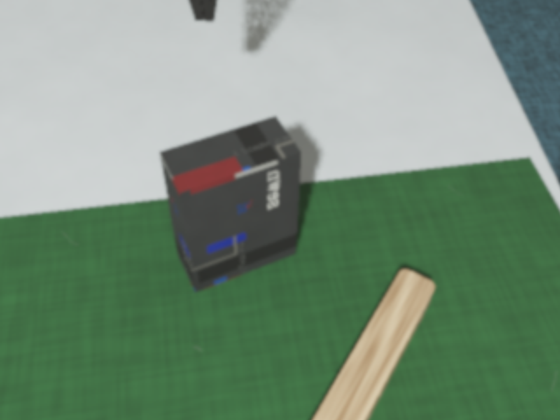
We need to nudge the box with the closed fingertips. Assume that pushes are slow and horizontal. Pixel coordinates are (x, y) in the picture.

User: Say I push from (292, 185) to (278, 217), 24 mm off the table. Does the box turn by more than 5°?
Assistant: Yes.
